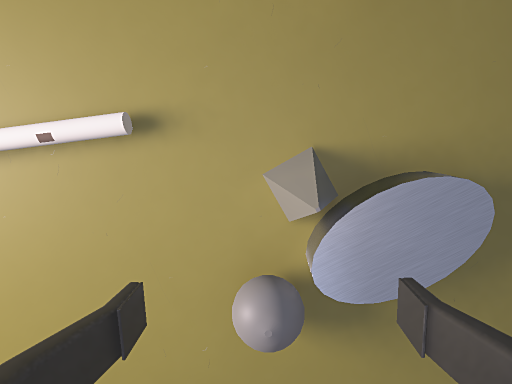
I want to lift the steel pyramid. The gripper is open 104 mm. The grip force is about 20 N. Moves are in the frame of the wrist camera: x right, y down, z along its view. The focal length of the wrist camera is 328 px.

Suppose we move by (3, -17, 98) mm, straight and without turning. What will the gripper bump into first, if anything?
The oval steel block

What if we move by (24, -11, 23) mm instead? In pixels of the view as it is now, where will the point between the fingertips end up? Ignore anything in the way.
(316, 263)

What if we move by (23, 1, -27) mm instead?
(344, 331)
